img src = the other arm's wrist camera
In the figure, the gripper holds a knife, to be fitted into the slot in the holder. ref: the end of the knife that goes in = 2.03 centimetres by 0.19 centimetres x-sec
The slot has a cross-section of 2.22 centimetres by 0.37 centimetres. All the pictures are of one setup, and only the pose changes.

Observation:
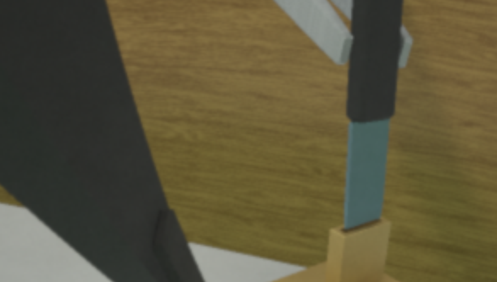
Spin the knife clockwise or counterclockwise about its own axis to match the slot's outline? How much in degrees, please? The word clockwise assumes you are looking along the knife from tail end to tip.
0°
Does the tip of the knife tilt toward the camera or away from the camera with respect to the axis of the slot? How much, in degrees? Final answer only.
toward, 3°

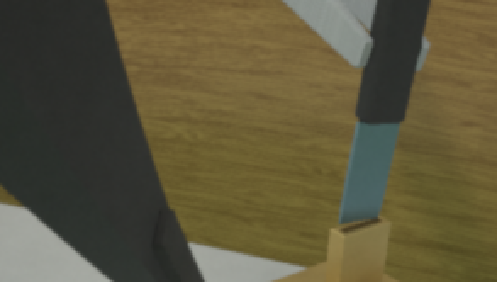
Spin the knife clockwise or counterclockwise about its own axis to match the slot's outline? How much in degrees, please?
counterclockwise, 7°
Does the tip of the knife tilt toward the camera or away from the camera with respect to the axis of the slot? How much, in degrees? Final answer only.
away, 1°

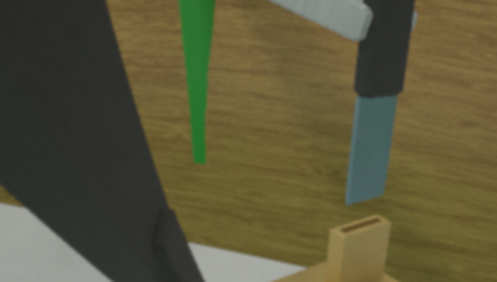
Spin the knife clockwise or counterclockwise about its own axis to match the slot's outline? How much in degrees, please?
0°
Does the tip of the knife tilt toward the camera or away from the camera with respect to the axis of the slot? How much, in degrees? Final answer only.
0°

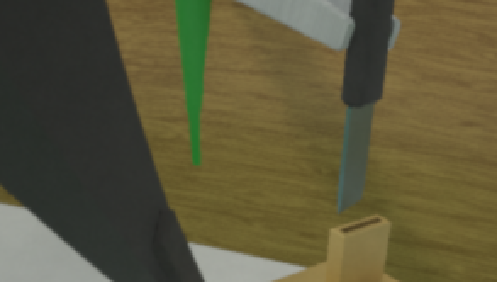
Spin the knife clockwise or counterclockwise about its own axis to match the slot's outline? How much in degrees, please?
clockwise, 19°
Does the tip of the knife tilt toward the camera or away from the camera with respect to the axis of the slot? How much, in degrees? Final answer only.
0°

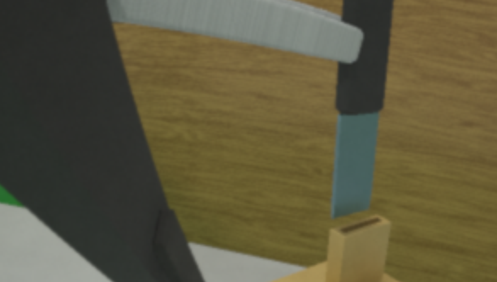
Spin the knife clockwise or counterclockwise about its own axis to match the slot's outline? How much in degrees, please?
counterclockwise, 2°
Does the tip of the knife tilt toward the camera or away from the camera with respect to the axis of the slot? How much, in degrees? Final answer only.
toward, 2°

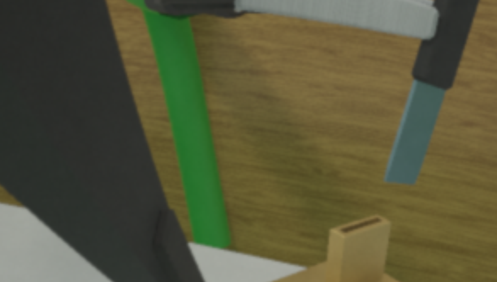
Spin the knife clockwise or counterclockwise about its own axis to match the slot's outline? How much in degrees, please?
0°
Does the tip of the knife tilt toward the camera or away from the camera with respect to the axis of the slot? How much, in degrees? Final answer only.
toward, 11°

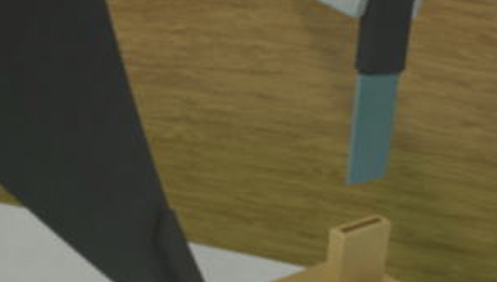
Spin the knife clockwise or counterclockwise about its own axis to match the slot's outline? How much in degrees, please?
0°
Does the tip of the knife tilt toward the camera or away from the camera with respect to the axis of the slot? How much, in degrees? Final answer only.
0°

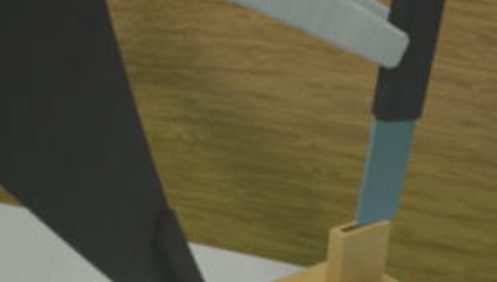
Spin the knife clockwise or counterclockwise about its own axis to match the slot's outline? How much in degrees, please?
counterclockwise, 4°
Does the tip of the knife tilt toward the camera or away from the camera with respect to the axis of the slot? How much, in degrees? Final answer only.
0°
